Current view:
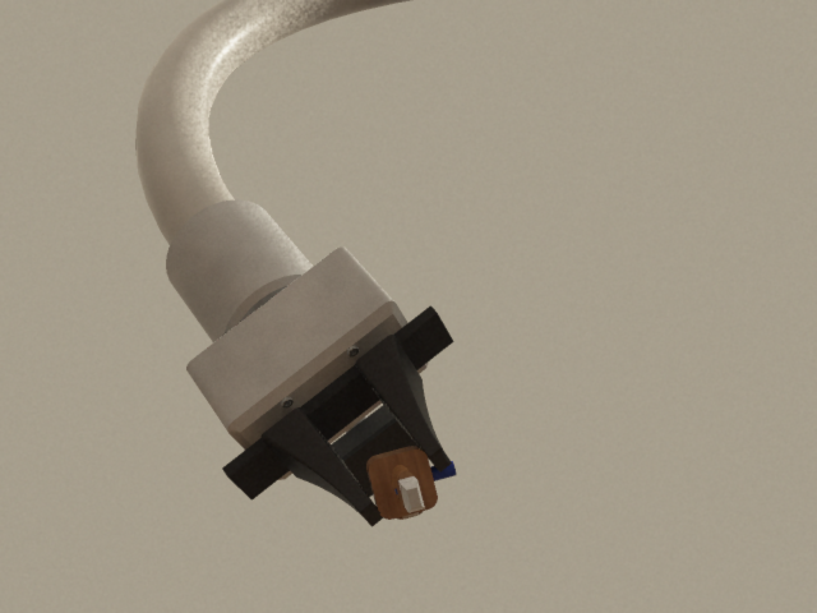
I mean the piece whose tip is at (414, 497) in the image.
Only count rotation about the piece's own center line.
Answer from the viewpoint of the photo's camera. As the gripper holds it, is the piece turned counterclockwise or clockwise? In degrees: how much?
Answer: clockwise, 23°
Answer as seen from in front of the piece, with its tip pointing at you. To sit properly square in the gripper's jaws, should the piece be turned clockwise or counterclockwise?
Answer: counterclockwise
